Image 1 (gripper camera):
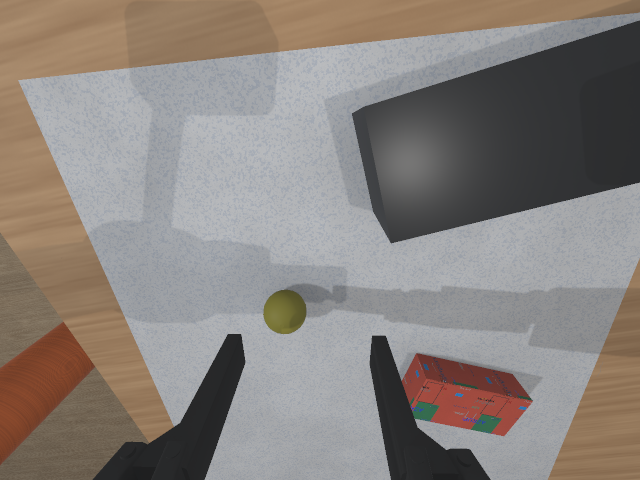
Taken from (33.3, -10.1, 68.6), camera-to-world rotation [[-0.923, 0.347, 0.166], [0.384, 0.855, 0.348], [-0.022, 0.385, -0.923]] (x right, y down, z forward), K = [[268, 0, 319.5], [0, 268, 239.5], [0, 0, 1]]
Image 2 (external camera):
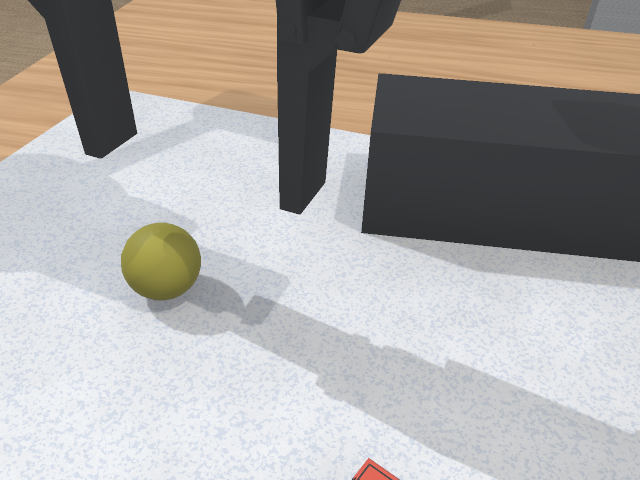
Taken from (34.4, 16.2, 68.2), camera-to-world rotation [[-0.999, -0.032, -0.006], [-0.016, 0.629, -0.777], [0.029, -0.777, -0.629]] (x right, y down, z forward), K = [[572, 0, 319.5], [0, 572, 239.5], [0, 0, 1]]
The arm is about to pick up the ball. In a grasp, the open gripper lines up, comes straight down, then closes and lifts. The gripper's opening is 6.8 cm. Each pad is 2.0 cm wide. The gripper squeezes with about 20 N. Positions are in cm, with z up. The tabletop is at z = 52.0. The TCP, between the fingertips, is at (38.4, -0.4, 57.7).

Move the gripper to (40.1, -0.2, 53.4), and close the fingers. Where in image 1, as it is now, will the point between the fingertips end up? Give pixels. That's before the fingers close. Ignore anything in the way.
(289, 310)

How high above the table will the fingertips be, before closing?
1.4 cm

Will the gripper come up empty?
No.

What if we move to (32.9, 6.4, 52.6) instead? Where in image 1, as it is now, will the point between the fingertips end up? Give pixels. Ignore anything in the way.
(412, 341)

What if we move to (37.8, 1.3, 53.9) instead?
(328, 322)

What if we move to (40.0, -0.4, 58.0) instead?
(278, 362)
